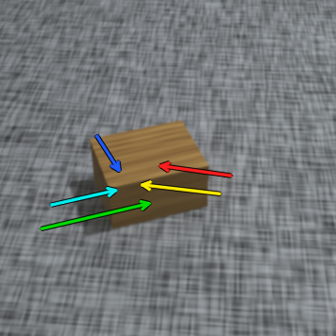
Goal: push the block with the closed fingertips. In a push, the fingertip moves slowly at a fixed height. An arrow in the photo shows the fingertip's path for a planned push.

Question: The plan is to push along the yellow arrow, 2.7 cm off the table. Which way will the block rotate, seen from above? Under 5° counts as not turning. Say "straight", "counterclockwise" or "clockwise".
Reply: clockwise
